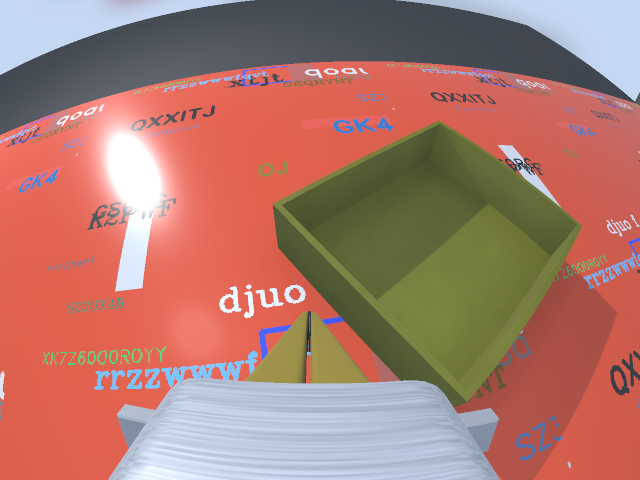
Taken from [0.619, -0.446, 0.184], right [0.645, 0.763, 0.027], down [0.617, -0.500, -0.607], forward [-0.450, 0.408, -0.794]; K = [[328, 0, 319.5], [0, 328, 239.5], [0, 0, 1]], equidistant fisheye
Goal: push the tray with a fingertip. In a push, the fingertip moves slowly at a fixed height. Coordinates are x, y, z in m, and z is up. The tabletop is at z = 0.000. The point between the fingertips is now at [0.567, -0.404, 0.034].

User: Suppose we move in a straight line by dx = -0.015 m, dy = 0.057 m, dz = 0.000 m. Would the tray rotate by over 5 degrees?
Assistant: Yes

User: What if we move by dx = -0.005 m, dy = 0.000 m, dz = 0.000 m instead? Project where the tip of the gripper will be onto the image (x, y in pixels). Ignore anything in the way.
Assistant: [303, 308]
